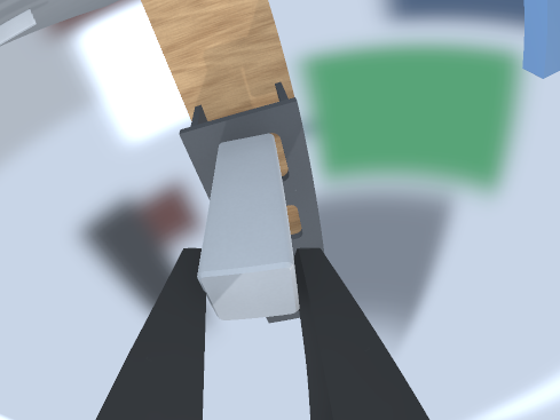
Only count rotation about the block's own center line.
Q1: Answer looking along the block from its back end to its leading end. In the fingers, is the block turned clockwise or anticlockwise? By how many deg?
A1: Anticlockwise, 17 degrees
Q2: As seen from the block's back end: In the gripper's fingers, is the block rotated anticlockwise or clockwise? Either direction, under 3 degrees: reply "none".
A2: Anticlockwise
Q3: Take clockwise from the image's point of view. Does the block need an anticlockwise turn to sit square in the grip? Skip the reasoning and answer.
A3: No
